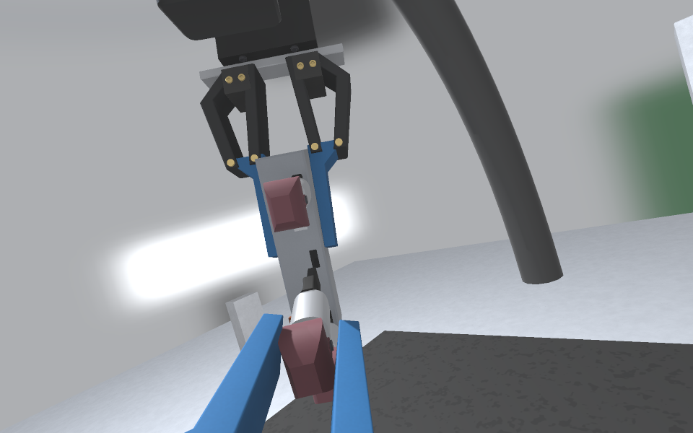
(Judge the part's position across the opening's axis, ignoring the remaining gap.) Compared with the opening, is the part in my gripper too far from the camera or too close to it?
It's too far from the camera.

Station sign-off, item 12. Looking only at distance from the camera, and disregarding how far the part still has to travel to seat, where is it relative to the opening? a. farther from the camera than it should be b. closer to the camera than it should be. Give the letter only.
a

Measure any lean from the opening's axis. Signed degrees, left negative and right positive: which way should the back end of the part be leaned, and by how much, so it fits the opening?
-2°

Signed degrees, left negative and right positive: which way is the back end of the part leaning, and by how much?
+2°

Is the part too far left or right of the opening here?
right

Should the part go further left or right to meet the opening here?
left

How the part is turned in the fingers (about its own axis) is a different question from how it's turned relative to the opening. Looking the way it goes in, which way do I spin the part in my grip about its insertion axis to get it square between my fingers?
Clockwise
